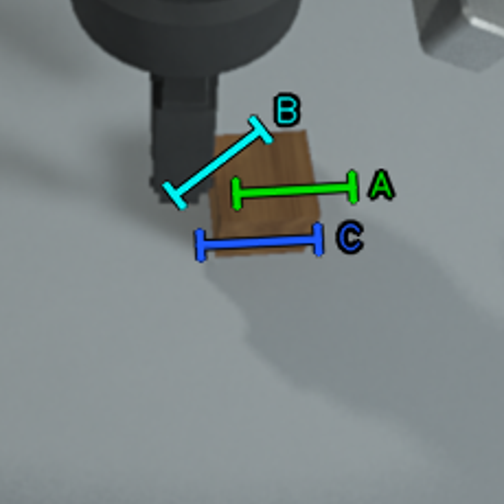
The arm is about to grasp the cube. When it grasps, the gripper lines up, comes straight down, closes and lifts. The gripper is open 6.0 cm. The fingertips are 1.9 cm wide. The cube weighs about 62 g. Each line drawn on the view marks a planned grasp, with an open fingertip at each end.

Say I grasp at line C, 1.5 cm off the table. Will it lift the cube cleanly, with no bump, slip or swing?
Yes
